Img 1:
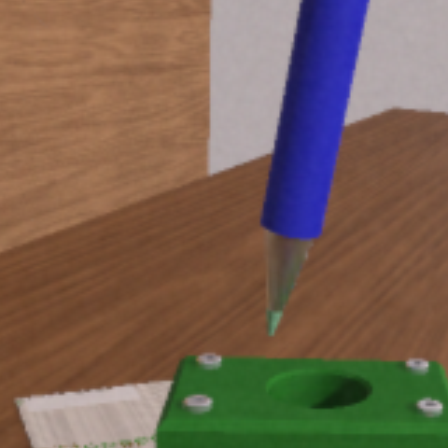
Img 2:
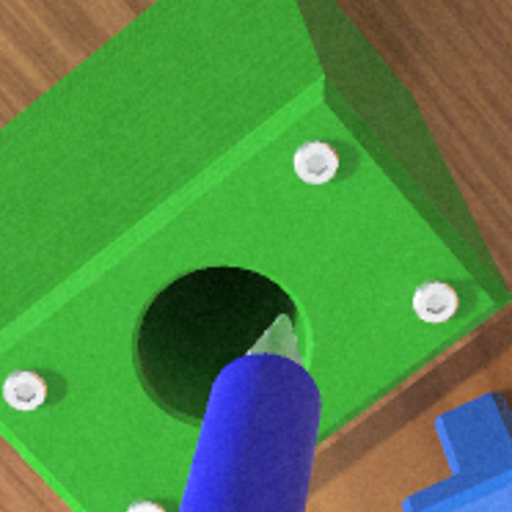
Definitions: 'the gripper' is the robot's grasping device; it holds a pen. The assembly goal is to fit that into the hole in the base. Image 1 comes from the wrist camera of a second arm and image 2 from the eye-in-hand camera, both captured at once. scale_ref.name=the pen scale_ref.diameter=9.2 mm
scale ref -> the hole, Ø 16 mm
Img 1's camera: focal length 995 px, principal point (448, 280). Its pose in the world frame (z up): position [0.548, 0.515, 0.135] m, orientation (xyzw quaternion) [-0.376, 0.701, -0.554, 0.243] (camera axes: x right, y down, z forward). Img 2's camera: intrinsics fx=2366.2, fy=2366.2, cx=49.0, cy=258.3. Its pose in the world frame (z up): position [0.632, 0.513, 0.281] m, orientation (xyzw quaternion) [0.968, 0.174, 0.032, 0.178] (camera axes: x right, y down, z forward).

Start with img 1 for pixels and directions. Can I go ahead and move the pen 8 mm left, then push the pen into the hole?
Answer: Not yet. That move goes the wrong way. Swing the pen's rear end 9° left and 6° farther from the camera, pivoting on its leading end. Move the pen 8 mm right. Then push it straight in.
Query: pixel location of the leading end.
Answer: (270, 334)
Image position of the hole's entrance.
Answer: (319, 387)
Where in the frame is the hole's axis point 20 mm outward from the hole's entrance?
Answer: (324, 268)
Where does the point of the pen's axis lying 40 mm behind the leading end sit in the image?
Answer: (318, 84)
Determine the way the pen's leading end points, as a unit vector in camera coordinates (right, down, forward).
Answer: [-0.23, 0.91, 0.33]
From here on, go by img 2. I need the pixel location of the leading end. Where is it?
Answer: (284, 318)
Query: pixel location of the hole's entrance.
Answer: (222, 347)
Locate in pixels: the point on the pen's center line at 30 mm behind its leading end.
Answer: (251, 469)
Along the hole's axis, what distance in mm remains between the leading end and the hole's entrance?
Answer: 10 mm
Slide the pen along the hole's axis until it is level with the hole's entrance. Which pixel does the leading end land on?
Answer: (274, 279)
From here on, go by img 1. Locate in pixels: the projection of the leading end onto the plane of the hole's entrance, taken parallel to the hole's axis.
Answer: (268, 391)
